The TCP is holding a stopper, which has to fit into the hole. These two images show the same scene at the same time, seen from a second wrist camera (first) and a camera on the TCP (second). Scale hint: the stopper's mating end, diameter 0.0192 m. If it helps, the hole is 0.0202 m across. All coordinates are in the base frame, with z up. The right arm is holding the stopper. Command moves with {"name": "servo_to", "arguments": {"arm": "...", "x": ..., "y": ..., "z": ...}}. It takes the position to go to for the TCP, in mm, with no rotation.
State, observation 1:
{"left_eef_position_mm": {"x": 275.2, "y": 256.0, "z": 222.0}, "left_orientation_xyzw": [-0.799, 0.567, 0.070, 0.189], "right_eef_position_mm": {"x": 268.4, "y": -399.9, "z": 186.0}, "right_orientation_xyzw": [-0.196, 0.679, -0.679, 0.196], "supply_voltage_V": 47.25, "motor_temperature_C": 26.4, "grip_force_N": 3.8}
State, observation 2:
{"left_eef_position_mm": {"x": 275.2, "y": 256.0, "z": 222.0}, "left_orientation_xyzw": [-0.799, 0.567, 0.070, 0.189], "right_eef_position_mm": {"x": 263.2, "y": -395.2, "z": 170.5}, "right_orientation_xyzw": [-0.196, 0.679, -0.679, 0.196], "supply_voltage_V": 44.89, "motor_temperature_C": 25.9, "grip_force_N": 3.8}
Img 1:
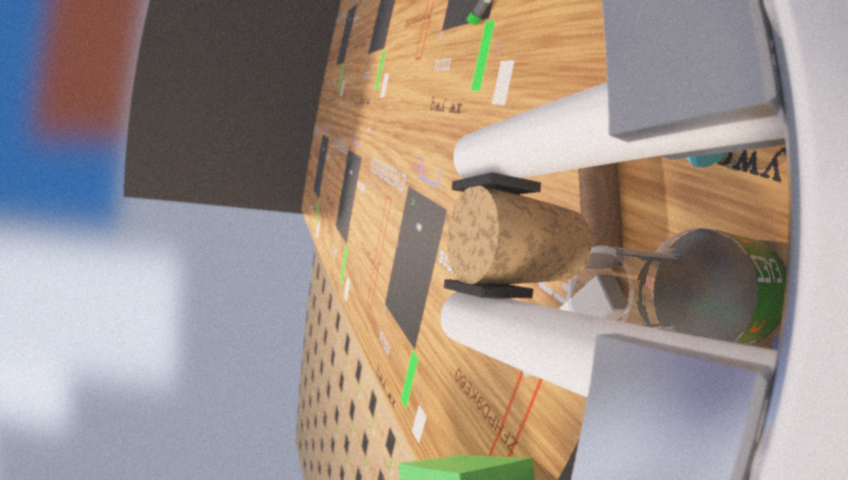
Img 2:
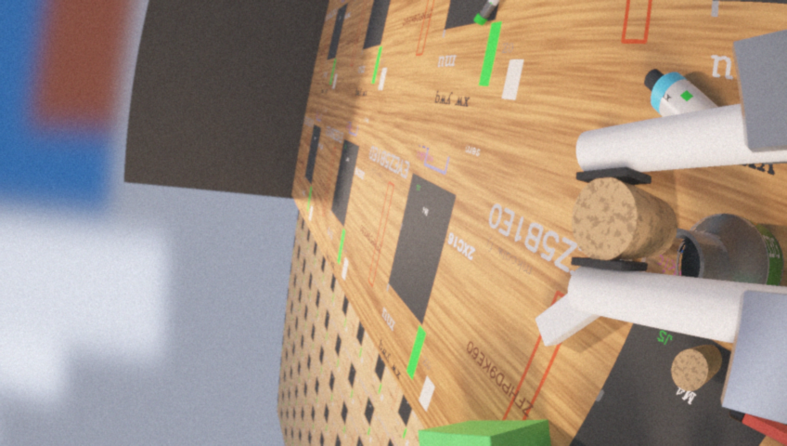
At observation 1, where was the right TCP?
{"x": 268.4, "y": -399.9, "z": 186.0}
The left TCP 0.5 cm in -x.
{"name": "servo_to", "arguments": {"arm": "left", "x": 270.2, "y": 256.0, "z": 222.0}}
